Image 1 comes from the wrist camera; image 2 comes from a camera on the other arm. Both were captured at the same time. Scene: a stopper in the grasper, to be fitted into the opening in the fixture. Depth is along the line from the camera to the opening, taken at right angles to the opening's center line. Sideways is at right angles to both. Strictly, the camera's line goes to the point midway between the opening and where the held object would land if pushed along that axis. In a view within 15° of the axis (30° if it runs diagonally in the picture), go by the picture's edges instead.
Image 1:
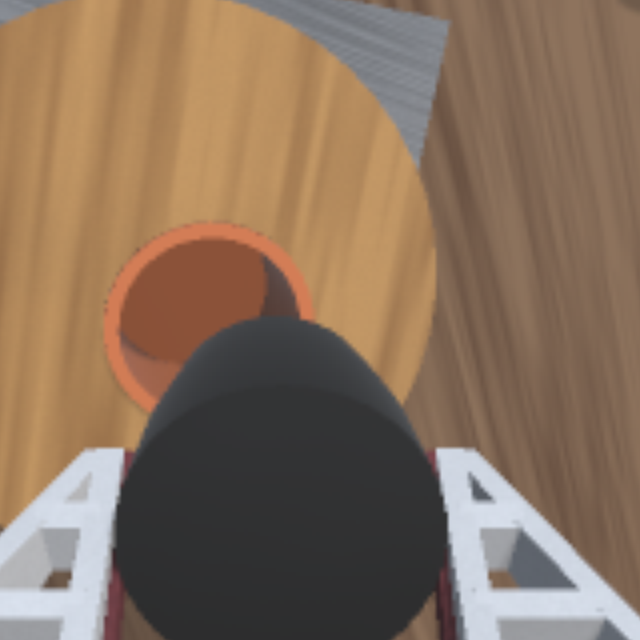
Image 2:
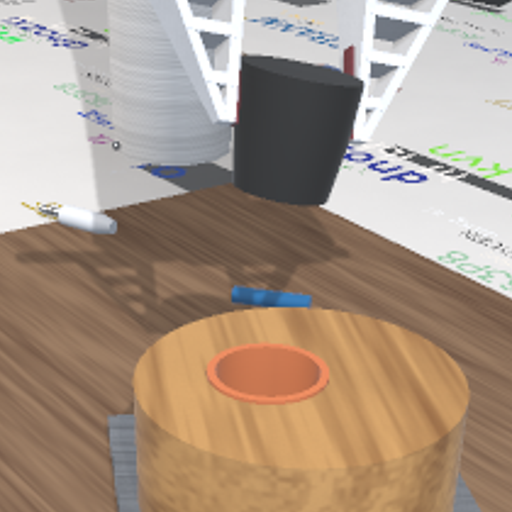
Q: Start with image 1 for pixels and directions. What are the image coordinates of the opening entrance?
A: (210, 328)
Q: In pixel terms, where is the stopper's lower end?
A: (275, 416)
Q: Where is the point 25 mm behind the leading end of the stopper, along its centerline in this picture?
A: (280, 517)
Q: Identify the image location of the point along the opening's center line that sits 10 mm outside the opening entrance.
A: (220, 345)
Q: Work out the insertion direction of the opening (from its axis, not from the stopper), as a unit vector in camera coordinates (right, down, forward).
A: [-0.20, -0.33, 0.92]
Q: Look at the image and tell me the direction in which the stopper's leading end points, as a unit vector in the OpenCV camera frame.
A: [-0.02, -0.38, 0.93]
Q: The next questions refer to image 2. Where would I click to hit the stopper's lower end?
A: (280, 190)
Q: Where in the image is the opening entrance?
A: (268, 370)
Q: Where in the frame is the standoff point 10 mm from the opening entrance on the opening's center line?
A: (269, 338)
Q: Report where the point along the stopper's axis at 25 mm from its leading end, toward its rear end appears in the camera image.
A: (299, 89)
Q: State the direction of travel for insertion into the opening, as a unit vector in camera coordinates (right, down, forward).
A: [-0.04, 0.83, 0.56]
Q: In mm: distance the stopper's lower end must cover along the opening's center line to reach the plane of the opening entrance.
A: 53 mm
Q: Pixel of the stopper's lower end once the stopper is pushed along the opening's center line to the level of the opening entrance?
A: (273, 377)
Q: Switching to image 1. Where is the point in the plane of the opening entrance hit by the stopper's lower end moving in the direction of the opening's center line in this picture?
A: (209, 304)
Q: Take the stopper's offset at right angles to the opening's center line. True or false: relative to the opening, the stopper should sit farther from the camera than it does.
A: True
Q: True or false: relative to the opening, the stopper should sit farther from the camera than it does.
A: True
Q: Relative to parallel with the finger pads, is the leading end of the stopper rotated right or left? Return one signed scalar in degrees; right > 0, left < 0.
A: -1
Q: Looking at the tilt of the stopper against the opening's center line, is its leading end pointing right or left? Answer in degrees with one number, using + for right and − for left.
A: 11
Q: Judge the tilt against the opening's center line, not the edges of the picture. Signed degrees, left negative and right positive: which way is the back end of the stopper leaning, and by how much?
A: -11°
